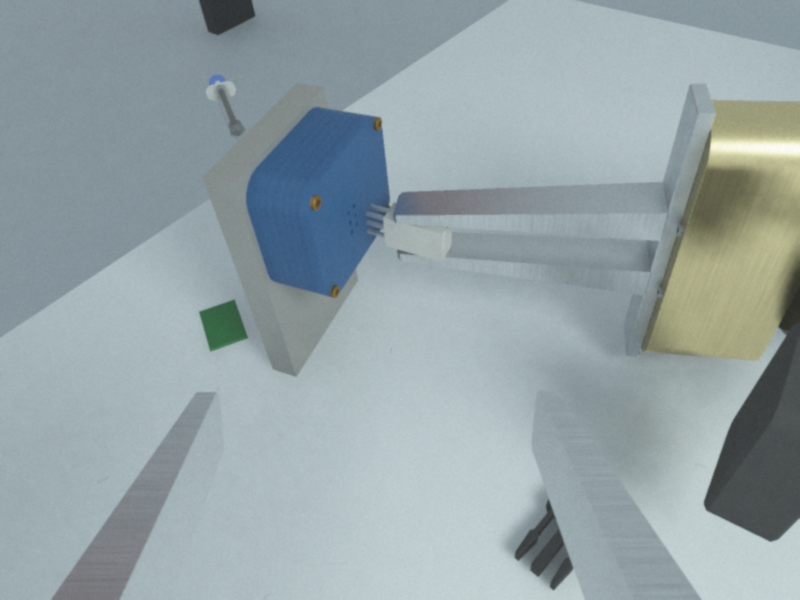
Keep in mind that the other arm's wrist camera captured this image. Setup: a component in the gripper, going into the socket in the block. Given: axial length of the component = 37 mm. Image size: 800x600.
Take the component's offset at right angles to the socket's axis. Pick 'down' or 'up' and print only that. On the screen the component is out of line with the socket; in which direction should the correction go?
down

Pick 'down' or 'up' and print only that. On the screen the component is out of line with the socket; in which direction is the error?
up

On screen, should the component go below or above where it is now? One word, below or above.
below

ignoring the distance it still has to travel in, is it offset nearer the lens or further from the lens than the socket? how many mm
further from the lens, 13.3 mm

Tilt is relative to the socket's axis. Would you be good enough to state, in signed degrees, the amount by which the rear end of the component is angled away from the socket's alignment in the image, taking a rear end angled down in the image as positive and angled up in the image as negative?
+2.9°
